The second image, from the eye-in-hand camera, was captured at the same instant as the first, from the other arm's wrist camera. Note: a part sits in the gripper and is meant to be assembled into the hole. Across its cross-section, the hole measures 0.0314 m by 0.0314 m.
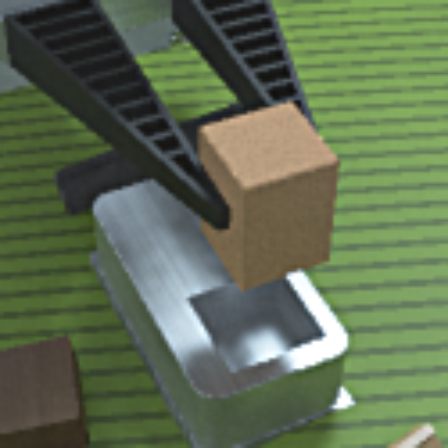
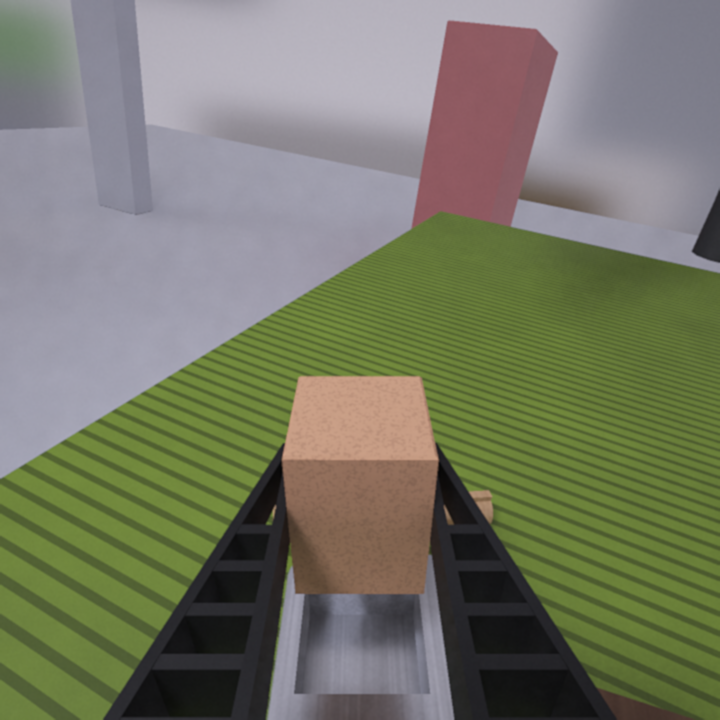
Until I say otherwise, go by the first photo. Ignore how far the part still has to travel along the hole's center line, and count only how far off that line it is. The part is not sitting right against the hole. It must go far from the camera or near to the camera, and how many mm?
Far from the camera, by 0.7 mm.

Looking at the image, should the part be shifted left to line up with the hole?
Yes
